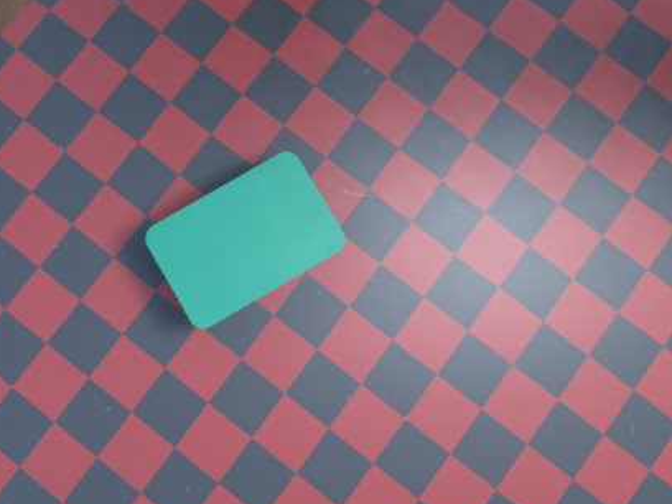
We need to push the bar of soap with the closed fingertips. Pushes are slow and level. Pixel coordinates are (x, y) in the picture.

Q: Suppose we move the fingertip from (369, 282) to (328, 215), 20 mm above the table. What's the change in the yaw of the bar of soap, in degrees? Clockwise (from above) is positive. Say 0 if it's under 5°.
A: -27

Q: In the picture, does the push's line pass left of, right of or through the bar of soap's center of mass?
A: Right of it

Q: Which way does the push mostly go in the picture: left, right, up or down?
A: up
